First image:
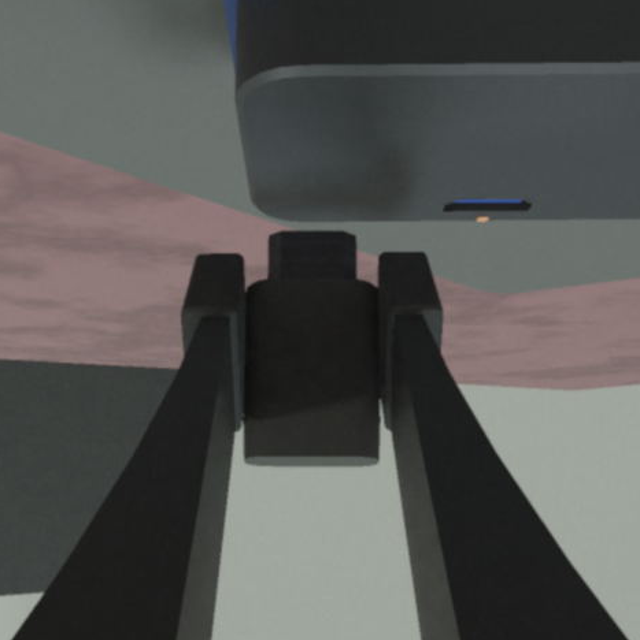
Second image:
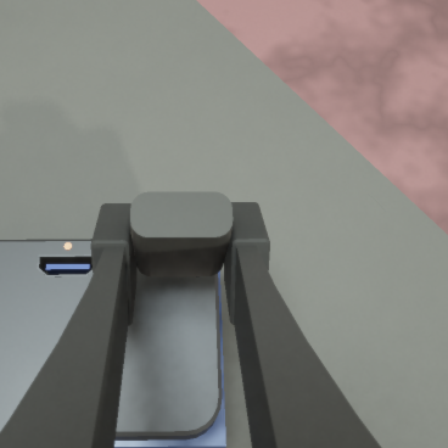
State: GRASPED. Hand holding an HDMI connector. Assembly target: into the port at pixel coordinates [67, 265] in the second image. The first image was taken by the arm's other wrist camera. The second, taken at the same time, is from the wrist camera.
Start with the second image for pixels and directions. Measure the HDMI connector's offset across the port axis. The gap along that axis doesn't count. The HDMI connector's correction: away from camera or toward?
Away from the camera.
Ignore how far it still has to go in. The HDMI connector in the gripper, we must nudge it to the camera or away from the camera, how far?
Away from the camera, 10.6 mm.
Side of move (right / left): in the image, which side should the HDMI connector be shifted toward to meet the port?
Left
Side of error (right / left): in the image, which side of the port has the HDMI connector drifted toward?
Right
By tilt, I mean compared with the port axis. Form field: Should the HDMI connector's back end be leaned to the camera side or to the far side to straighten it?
The back end should be leaned 2.2° to the far side.
